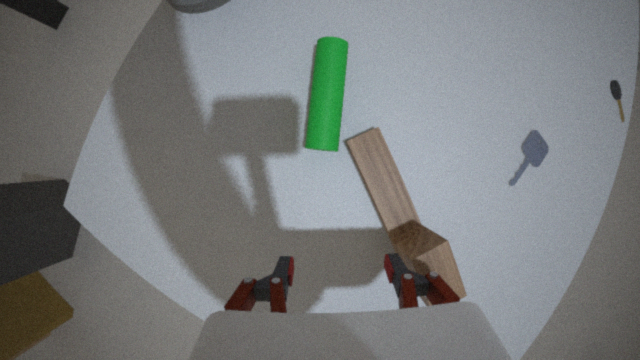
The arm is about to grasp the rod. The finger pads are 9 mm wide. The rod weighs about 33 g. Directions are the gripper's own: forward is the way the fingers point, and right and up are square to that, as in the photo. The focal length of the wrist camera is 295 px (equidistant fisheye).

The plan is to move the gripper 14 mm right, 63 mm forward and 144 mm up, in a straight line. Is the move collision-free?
Yes

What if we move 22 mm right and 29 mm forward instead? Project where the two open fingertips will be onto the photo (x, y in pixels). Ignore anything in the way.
(328, 239) and (406, 236)

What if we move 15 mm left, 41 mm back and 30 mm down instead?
(265, 343) and (365, 343)

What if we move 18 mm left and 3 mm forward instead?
(266, 259) and (355, 258)

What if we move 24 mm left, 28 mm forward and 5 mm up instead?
(262, 233) and (342, 233)

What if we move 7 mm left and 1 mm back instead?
(283, 262) and (373, 261)

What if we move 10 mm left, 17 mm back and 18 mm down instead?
(277, 302) and (370, 300)

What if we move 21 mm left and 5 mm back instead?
(259, 266) and (351, 265)
